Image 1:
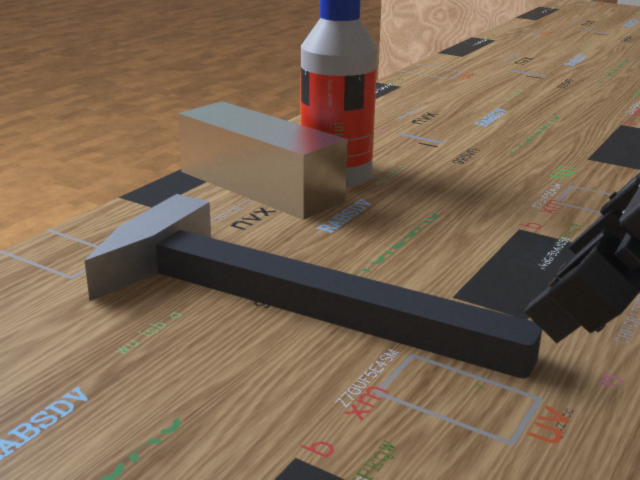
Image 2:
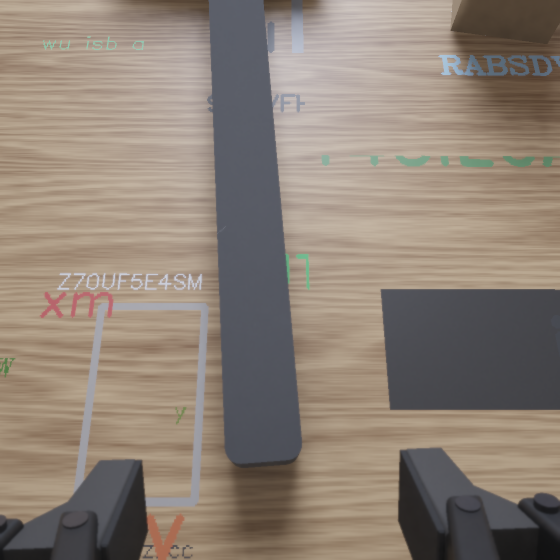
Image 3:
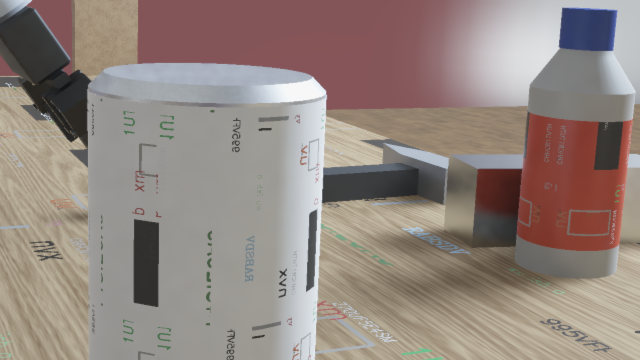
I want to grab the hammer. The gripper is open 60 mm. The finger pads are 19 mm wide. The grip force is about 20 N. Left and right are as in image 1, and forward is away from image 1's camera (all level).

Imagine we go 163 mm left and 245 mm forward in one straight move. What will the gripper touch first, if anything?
The steel block
